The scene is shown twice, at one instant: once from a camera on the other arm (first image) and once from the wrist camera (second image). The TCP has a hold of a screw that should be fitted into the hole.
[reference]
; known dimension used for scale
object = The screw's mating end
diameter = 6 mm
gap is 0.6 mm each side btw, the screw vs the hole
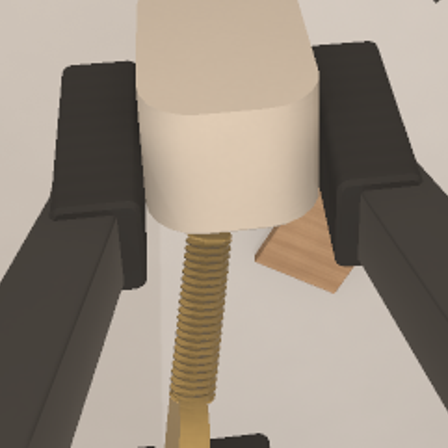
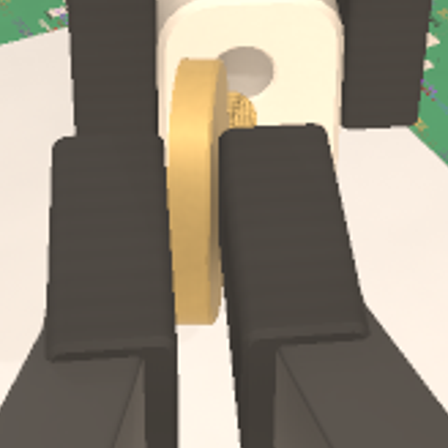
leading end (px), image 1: (209, 232)
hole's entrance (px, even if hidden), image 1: (222, 180)
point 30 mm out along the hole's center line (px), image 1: (231, 361)
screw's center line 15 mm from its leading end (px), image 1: (196, 352)
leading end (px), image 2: (230, 117)
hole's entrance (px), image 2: (242, 75)
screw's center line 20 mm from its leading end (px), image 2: (209, 165)
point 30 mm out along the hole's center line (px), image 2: (270, 258)
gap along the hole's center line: 8 mm
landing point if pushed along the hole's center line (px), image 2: (224, 75)
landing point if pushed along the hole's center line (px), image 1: (206, 182)
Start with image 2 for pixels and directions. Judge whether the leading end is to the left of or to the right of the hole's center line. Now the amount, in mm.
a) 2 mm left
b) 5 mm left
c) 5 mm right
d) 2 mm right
a
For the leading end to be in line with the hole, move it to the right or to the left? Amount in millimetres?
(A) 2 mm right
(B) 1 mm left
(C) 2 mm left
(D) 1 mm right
A
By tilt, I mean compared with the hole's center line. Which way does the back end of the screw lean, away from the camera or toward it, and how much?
Toward the camera, 25 degrees.
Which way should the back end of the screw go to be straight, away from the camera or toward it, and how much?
Away from the camera, 25 degrees.
